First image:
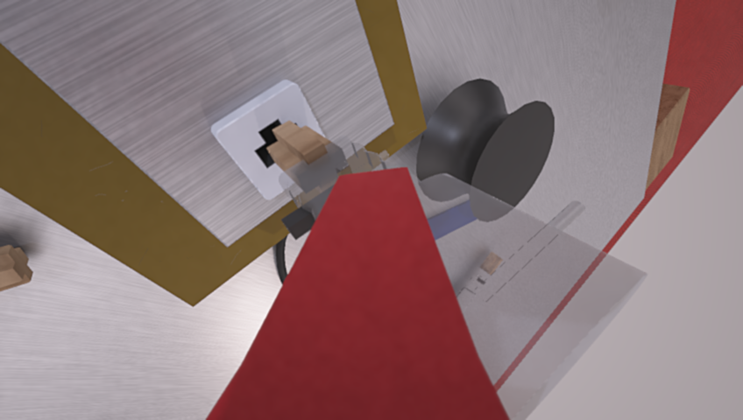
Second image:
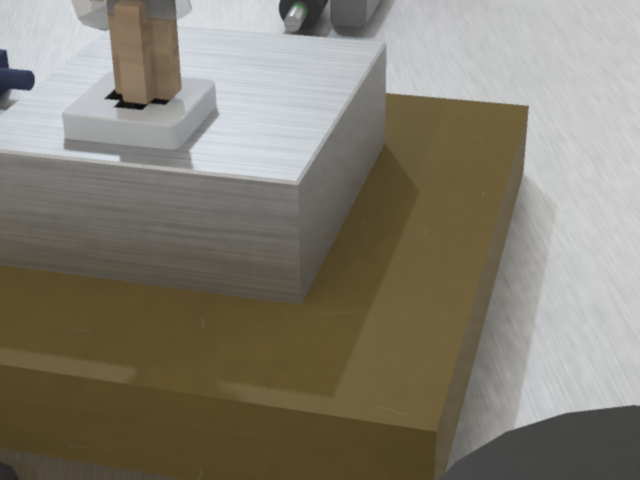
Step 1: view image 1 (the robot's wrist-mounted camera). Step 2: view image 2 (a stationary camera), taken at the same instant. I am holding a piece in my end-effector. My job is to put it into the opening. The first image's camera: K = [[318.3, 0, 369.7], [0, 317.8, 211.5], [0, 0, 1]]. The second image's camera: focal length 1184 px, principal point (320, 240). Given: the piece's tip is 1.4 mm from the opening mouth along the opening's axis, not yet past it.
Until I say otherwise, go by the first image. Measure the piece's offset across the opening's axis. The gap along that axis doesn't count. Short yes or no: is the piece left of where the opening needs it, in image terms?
No

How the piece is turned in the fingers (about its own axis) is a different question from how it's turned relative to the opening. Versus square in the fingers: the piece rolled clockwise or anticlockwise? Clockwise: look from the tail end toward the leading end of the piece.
Anticlockwise

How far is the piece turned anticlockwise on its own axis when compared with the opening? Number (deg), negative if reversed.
-4
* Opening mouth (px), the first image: (281, 145)
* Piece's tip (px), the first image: (290, 144)
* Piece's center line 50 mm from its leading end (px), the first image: (386, 220)
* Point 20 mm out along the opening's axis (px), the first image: (309, 169)
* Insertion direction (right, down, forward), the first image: [-0.57, -0.46, 0.68]
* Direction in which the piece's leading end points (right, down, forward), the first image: [-0.57, -0.46, 0.68]
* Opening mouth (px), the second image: (140, 96)
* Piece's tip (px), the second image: (148, 92)
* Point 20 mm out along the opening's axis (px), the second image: (132, 12)
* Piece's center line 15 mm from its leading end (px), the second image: (143, 29)
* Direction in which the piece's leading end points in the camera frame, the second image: [0.01, 0.87, 0.49]
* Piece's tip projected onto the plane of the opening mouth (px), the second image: (149, 97)
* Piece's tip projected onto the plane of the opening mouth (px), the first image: (288, 142)
